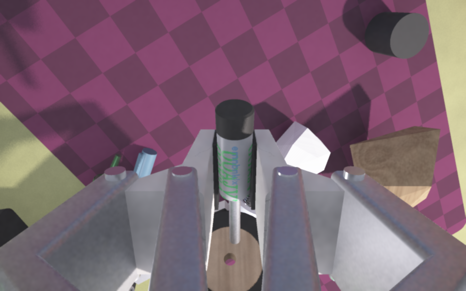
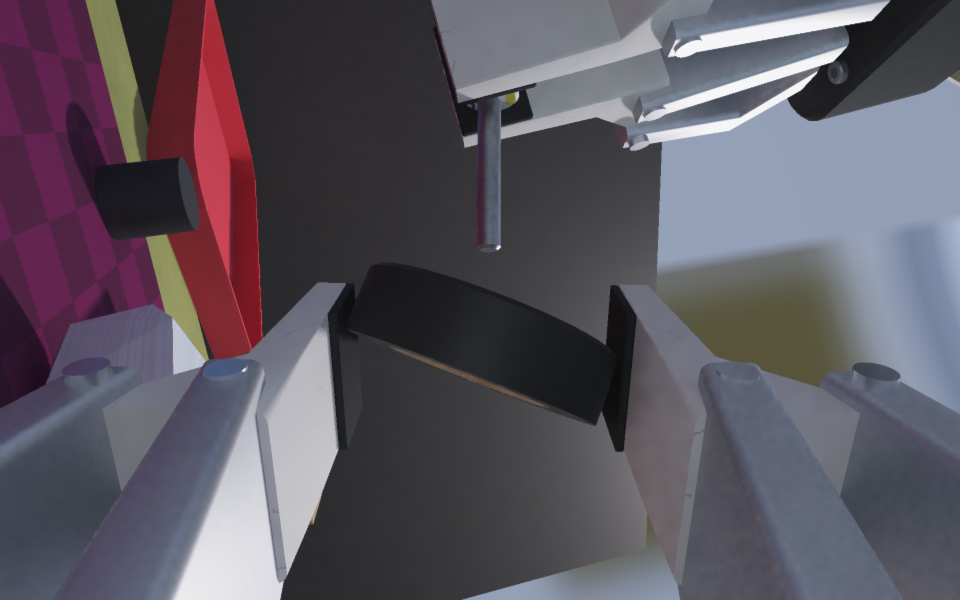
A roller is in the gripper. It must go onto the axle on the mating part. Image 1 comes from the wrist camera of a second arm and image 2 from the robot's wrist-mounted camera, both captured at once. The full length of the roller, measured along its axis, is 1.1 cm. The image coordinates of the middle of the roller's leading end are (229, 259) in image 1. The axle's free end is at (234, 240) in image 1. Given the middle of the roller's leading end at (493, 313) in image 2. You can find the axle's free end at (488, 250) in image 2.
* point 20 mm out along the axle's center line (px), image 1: (234, 268)
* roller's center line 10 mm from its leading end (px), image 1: (230, 264)
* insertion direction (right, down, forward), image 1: [0.00, -0.80, -0.60]
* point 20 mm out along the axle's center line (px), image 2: (487, 364)
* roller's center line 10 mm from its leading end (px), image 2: (472, 369)
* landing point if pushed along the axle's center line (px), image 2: (493, 247)
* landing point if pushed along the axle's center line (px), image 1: (229, 242)
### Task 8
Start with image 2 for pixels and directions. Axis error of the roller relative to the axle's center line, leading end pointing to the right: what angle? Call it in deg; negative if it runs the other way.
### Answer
20.5
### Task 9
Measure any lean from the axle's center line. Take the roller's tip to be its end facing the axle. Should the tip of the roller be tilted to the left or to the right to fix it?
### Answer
The tip should be tilted to the left.
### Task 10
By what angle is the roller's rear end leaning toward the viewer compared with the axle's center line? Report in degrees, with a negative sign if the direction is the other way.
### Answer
-0.6
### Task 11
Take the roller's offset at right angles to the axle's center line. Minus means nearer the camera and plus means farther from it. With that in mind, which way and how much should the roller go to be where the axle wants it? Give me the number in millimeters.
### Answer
+2.1 mm
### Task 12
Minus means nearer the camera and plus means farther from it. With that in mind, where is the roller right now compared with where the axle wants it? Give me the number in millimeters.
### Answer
-2.1 mm
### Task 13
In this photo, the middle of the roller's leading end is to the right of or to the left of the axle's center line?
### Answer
right
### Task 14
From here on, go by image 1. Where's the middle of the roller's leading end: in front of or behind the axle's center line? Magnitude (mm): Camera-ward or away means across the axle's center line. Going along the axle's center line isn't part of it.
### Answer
in front, 0.9 mm
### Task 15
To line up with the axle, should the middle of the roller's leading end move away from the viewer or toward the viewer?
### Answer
away
